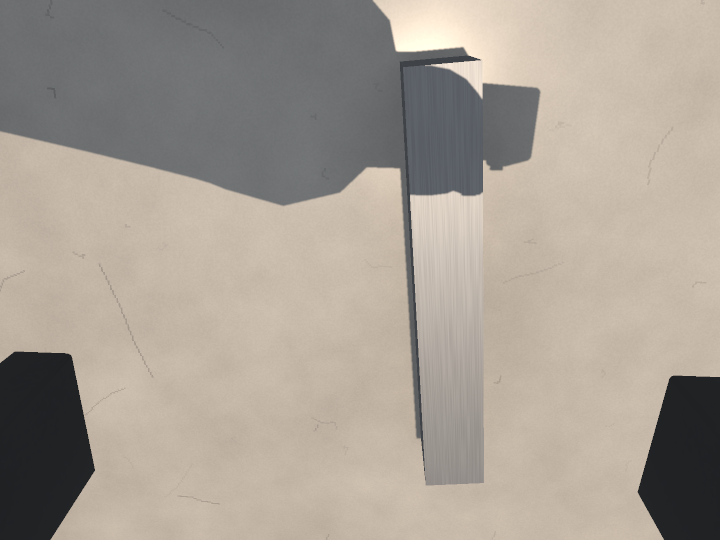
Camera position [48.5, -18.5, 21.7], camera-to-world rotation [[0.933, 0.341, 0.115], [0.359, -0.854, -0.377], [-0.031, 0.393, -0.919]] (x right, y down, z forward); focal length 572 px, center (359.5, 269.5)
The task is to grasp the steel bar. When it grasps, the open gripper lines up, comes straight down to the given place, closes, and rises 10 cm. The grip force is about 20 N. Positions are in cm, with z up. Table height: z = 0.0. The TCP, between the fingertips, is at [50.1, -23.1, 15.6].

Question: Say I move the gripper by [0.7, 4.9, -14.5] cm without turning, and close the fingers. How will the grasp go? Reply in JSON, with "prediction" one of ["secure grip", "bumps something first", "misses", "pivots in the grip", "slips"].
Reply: {"prediction": "pivots in the grip"}

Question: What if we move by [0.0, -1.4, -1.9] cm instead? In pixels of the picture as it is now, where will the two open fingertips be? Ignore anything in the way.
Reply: [122, 408] and [557, 425]

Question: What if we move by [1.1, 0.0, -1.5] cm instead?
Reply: [196, 379] and [672, 397]

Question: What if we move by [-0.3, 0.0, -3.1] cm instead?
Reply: [148, 304] and [562, 318]

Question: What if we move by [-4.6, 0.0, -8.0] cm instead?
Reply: [56, 162] and [354, 171]
